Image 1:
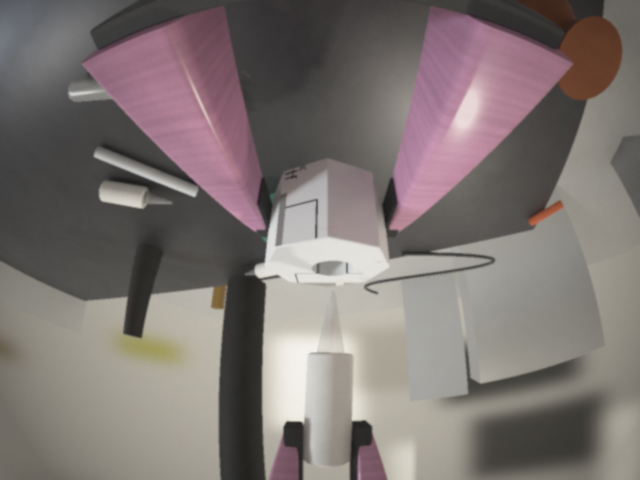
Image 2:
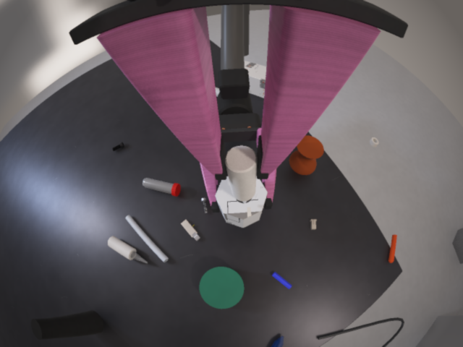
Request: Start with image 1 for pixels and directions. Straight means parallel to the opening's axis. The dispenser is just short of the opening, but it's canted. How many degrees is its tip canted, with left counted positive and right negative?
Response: -2°

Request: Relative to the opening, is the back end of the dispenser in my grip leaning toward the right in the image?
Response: No

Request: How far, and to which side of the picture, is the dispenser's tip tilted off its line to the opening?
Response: 2° to the right

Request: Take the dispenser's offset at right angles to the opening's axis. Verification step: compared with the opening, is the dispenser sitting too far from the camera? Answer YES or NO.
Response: YES
